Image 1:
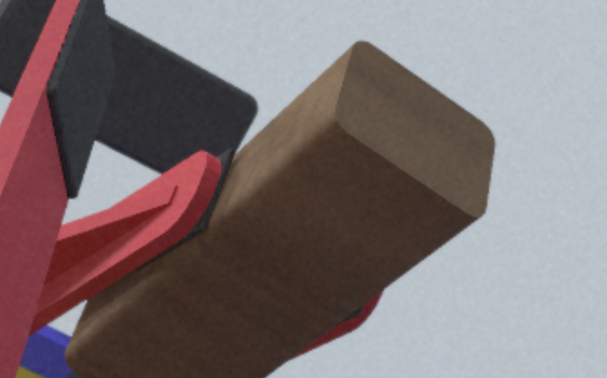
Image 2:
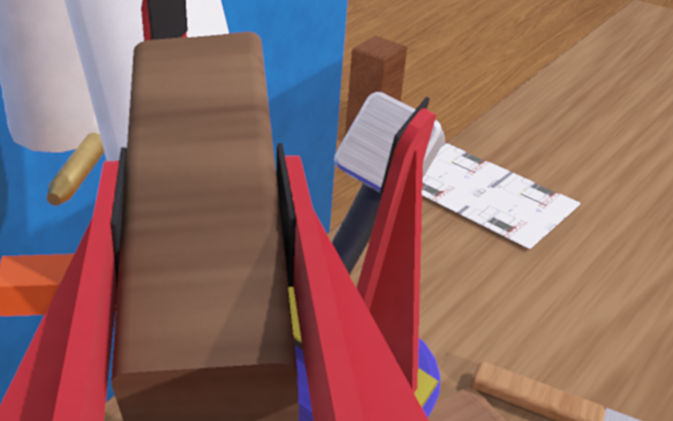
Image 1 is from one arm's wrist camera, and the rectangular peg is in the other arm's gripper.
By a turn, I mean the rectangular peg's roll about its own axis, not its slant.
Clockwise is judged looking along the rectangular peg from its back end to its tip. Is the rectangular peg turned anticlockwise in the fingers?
Yes
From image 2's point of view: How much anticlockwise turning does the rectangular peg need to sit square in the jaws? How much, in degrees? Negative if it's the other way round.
-4.3
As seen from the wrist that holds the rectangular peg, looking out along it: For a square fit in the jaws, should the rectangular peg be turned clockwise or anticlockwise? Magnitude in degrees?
4.3° clockwise
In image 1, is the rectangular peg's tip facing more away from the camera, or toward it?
Toward
